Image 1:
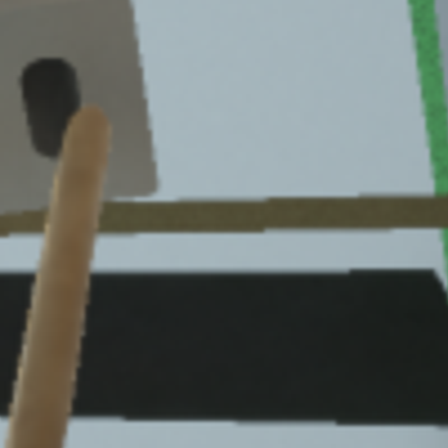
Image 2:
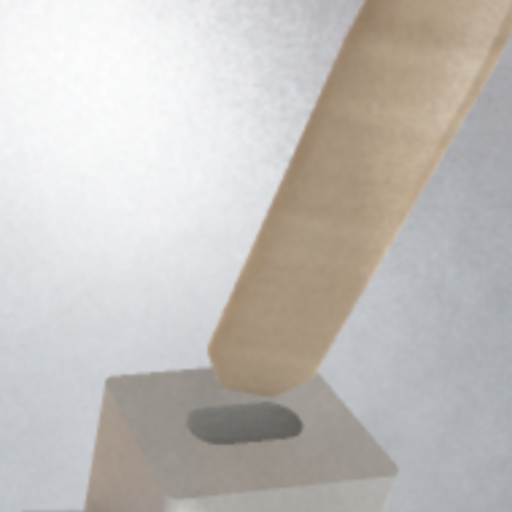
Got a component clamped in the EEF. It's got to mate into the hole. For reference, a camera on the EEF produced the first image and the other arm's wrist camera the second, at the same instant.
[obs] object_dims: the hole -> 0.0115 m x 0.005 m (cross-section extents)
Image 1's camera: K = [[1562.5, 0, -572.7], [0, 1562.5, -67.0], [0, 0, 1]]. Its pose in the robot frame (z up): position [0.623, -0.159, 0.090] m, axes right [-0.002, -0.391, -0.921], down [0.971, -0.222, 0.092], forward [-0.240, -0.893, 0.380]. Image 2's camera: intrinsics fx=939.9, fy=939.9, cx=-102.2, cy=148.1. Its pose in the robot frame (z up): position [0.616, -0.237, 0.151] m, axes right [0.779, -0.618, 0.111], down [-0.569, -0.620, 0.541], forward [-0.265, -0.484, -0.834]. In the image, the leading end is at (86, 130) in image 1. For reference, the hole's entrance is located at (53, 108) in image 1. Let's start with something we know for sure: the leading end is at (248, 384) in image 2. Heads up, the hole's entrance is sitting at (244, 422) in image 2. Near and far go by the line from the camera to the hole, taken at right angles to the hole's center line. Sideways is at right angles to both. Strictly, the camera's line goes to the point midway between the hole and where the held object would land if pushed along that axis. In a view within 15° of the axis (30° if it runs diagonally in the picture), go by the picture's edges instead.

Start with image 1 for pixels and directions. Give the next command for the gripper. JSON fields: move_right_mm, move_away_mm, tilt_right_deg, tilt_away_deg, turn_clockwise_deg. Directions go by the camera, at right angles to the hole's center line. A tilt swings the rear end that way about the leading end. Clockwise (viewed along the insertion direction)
{"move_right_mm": -2.3, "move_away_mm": -1.3, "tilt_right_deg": 14, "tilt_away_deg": 2, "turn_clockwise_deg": -18}
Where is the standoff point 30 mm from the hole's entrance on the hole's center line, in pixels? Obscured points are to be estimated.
(110, 321)
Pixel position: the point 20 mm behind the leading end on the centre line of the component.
(63, 269)
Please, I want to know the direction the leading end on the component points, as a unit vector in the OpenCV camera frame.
[0.42, -0.48, 0.77]
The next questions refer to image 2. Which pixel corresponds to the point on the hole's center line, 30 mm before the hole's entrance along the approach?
(315, 144)
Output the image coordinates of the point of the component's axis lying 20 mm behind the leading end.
(321, 242)
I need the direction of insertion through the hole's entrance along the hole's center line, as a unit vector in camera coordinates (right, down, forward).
[-0.03, 0.89, 0.45]
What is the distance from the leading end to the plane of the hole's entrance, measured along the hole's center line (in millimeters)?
3
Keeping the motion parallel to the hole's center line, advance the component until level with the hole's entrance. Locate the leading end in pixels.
(243, 404)
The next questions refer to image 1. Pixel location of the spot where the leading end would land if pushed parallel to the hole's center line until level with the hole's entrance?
(82, 115)
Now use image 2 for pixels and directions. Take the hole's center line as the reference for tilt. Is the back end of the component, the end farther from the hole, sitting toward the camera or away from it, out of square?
Toward the camera
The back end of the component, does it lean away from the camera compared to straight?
No
